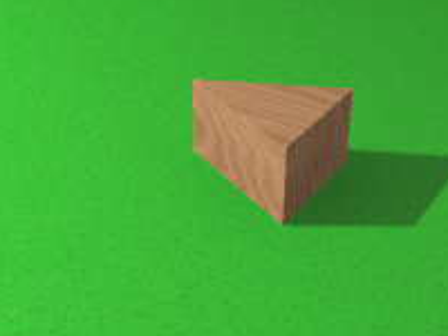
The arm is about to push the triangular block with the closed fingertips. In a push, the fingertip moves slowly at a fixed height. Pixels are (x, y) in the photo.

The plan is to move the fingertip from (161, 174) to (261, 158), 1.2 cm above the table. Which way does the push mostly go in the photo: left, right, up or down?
right

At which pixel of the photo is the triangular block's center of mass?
(274, 141)

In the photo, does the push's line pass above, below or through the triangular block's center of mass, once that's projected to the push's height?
Through it

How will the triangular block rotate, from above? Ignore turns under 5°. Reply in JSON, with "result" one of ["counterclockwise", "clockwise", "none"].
{"result": "none"}
